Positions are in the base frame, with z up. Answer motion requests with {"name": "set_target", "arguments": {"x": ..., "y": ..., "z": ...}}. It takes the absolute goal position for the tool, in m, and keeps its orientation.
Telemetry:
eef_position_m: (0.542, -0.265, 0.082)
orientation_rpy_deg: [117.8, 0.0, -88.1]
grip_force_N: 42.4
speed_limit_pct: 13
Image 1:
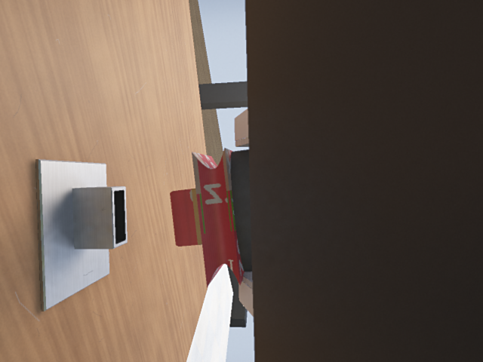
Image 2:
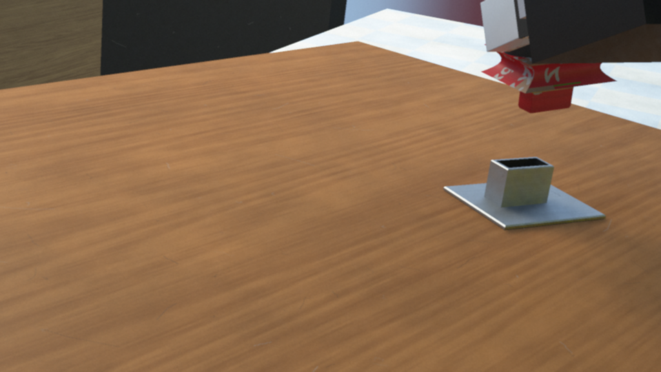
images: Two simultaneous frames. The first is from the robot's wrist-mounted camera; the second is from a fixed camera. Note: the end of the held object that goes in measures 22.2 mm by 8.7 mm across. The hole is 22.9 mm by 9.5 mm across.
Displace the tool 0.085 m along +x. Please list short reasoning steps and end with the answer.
Now at (0.542, -0.265, 0.082)
Move by (0.085, 0.000, 0.000)
x: 0.542 + 0.085 = 0.627
y: -0.265 + 0.000 = -0.265
z: 0.082 + 0.000 = 0.082
Answer: {"name": "set_target", "arguments": {"x": 0.627, "y": -0.265, "z": 0.082}}
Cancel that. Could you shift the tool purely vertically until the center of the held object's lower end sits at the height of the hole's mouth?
{"name": "set_target", "arguments": {"x": 0.542, "y": -0.265, "z": 0.054}}
